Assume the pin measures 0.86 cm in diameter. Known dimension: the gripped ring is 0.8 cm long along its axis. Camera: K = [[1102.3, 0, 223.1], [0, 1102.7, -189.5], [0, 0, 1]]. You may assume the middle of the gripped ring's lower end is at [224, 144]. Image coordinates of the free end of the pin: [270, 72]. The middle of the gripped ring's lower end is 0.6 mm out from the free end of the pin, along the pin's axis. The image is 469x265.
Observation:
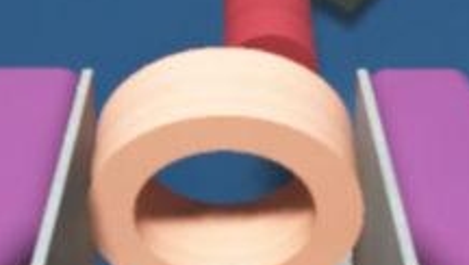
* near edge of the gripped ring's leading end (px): [221, 46]
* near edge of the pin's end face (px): [270, 34]
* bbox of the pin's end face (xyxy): [223, 34, 317, 108]
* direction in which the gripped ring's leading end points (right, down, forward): [0.00, -0.50, 0.87]
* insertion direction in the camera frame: [0.00, -0.46, 0.89]
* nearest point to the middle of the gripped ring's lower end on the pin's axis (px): [270, 76]
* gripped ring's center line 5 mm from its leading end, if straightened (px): [224, 184]
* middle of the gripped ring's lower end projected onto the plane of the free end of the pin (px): [224, 139]
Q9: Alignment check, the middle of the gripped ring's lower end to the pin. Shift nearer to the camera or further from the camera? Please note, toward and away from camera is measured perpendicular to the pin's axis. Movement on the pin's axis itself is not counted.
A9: nearer
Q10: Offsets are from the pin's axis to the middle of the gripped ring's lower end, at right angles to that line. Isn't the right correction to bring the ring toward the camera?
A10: Yes
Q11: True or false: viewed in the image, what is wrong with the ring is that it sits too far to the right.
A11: False
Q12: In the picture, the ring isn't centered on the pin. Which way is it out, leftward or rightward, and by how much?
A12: Leftward, 4.4 mm
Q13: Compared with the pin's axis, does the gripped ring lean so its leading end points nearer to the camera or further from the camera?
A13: nearer
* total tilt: 2.2°
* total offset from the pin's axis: 9.2 mm
